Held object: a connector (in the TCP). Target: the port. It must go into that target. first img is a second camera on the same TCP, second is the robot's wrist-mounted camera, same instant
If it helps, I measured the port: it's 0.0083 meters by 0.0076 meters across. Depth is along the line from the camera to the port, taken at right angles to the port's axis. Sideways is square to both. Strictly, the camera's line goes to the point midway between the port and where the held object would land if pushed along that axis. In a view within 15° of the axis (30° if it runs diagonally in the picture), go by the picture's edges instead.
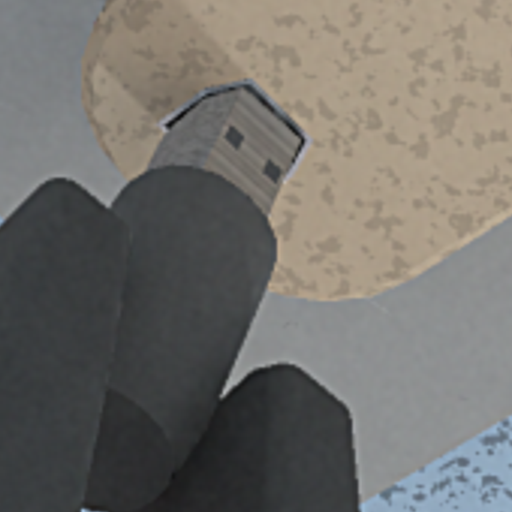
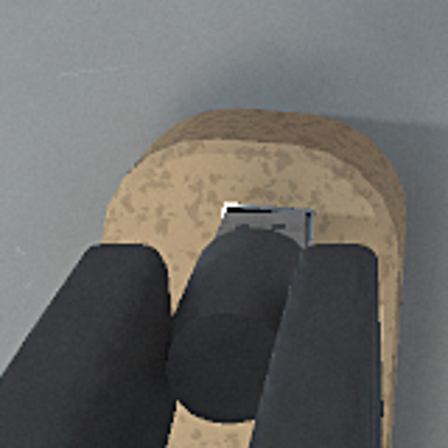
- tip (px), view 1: (239, 140)
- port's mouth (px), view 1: (241, 138)
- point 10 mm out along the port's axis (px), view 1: (207, 218)
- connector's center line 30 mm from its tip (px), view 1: (116, 397)
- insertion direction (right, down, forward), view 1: [0.14, -0.56, 0.82]
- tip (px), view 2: (266, 246)
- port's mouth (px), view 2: (267, 246)
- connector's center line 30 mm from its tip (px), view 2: (234, 348)
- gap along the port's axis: 0.3 mm
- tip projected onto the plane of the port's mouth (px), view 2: (267, 245)
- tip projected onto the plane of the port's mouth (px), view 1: (240, 138)
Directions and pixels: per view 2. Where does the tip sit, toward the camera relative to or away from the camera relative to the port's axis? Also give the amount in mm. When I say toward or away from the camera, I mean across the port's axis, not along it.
0.0 mm
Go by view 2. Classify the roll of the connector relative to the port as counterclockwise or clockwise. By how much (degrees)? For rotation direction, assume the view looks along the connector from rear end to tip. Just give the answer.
counterclockwise, 5°
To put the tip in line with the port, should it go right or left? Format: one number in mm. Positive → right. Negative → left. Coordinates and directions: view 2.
0.0
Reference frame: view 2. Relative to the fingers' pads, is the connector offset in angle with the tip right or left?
left
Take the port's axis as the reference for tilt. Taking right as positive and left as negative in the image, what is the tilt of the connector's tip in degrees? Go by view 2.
-2°
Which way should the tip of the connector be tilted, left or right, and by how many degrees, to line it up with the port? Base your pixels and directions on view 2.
Right, 2 degrees
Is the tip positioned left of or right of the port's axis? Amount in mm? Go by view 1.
0.0 mm
